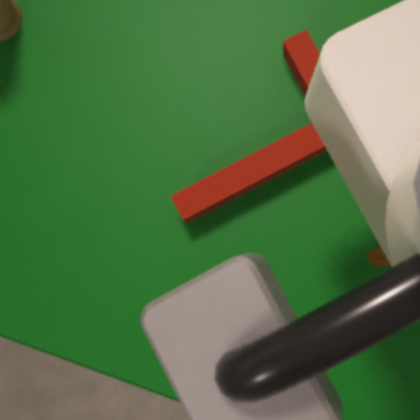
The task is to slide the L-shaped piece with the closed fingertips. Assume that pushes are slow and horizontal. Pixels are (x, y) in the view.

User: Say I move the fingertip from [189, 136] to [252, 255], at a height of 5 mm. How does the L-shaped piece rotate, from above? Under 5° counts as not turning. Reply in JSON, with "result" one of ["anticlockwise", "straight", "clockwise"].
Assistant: {"result": "anticlockwise"}

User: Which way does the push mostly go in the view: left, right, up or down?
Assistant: down
